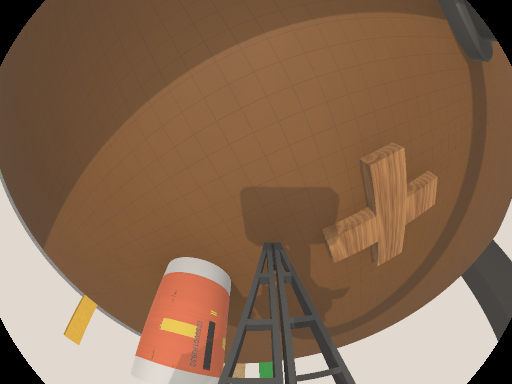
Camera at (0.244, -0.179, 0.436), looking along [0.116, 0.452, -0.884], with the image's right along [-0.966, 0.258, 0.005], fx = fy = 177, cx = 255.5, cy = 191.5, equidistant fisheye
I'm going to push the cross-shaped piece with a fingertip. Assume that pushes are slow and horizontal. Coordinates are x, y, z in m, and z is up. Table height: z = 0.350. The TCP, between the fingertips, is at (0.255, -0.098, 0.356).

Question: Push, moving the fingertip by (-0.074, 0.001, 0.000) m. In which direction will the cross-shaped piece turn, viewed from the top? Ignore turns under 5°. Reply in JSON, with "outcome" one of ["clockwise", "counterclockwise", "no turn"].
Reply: {"outcome": "no turn"}
